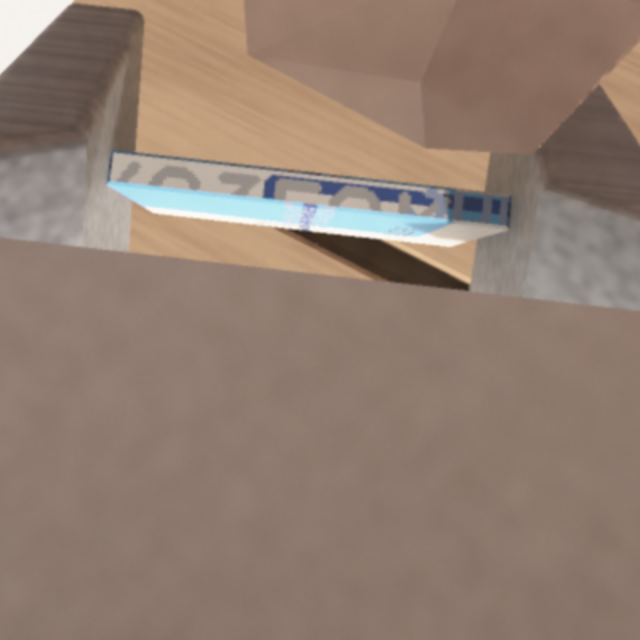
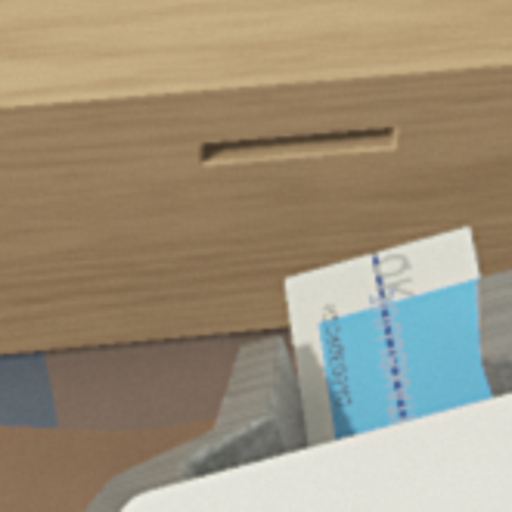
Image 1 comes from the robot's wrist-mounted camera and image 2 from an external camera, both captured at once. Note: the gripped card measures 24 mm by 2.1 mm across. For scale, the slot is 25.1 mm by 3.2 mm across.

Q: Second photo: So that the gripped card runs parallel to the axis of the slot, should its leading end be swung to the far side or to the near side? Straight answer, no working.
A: Far side
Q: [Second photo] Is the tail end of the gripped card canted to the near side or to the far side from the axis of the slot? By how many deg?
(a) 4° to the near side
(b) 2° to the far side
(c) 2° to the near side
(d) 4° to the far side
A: b
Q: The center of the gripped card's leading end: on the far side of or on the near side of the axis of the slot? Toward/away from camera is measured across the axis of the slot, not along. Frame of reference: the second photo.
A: Far side
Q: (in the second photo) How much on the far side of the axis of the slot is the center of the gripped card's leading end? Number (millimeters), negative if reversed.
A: 1.6
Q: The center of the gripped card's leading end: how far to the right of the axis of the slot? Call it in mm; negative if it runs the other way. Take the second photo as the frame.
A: 6.2
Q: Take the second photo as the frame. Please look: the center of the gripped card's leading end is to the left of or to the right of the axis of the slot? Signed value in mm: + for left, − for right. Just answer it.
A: -6.2
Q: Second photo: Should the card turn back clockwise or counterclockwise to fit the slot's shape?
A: clockwise
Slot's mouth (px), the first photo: [376, 255]
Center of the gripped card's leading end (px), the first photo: [302, 216]
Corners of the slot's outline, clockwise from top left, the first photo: [265, 180], [506, 302], [491, 333], [249, 210]
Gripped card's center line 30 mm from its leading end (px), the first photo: [308, 191]
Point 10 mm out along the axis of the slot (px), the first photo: [375, 254]
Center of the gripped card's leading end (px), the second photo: [378, 257]
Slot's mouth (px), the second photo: [299, 146]
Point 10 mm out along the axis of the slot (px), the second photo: [313, 201]
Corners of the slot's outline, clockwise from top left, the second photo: [204, 145], [395, 129], [393, 147], [203, 163]
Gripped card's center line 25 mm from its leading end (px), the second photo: [406, 418]
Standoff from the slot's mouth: 20.5 mm
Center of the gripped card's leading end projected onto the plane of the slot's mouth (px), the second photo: [347, 142]
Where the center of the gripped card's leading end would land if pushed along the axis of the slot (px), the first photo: [315, 224]
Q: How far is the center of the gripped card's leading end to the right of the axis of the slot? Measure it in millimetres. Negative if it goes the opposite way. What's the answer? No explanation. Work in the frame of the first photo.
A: -5.7
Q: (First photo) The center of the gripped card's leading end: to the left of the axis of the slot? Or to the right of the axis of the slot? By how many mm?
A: Left, 5.7 mm
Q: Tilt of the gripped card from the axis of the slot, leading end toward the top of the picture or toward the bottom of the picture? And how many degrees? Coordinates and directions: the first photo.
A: Down, 1°
